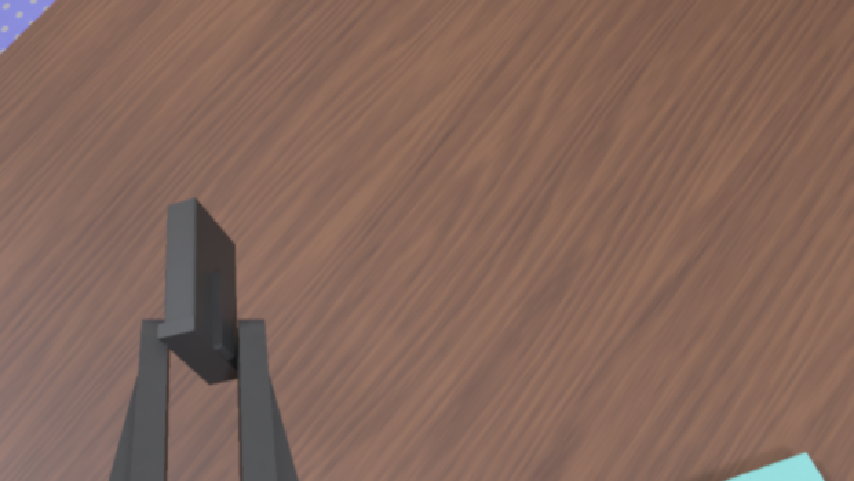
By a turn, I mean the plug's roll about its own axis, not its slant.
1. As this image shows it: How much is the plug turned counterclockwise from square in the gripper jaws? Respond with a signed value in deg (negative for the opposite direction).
26
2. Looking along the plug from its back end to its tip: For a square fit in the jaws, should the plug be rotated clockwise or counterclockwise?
clockwise
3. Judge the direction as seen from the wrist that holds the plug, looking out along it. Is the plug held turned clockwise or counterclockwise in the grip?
counterclockwise
